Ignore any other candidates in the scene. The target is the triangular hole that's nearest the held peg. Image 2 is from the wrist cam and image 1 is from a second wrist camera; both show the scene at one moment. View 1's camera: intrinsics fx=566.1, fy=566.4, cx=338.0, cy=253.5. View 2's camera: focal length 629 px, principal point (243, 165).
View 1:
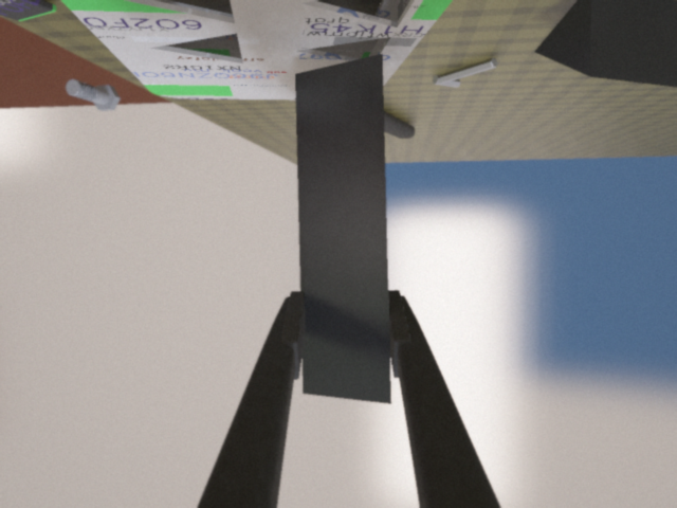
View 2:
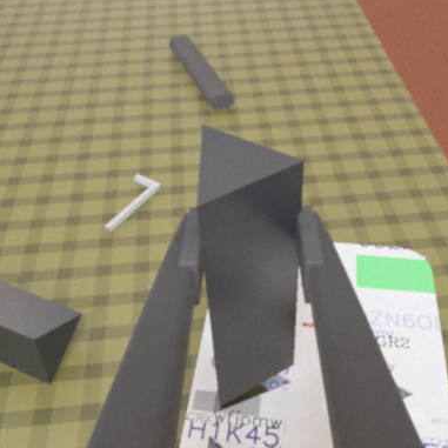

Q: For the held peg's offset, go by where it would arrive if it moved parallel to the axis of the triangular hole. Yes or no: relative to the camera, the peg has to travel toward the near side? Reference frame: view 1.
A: Yes
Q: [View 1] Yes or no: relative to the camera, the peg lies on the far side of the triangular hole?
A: Yes
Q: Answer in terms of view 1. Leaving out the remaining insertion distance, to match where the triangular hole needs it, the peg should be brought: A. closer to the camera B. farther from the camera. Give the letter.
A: A
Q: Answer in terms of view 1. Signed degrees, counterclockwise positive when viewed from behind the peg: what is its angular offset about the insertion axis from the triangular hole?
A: +6.9
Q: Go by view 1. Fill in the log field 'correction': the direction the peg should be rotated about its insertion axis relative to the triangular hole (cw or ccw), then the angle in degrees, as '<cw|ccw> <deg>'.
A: cw 6.9
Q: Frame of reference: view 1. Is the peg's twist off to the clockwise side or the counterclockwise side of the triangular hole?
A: counterclockwise
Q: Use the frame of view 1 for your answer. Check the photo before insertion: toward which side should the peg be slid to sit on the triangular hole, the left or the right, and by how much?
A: The right, 0.7 mm
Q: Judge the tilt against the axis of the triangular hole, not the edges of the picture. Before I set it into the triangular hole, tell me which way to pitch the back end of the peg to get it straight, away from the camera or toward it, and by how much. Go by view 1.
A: Away from the camera by 4.2°
